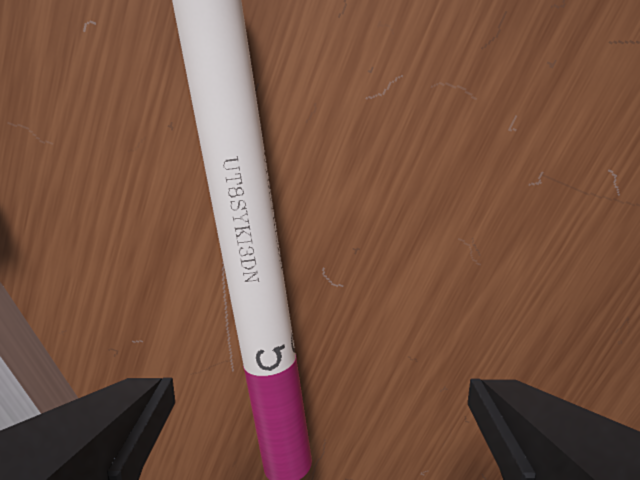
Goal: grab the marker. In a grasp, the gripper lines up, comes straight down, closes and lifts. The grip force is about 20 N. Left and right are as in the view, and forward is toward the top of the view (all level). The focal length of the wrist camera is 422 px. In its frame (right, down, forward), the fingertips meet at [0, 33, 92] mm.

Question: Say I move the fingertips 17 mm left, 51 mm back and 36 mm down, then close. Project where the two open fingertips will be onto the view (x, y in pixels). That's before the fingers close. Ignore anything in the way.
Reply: [176, 451] and [367, 452]

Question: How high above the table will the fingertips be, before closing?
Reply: 6 mm

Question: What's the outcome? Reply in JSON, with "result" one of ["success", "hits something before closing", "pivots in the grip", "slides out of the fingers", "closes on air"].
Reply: {"result": "success"}
